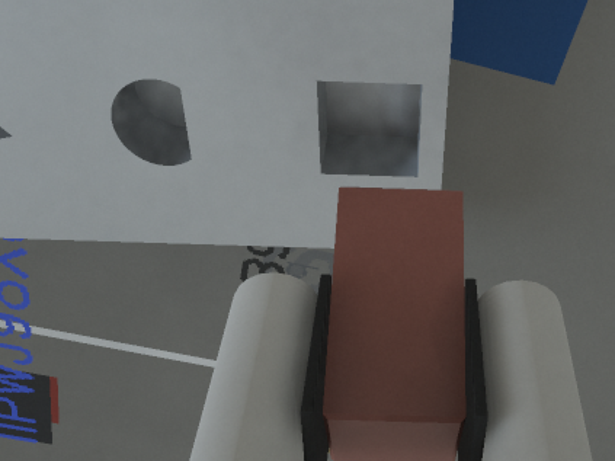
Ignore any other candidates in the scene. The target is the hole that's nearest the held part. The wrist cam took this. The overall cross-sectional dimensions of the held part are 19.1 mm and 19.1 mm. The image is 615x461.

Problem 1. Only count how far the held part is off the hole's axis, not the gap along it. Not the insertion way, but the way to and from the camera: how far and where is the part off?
6 mm too close to the camera
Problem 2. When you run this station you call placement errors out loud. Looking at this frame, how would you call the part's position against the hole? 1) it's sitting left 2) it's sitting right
2
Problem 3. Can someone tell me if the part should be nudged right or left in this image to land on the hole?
It should be nudged left.
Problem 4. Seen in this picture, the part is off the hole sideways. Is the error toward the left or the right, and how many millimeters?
Toward the right, 7 mm
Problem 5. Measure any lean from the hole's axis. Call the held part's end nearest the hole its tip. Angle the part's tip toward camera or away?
away
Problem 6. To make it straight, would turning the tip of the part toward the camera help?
No
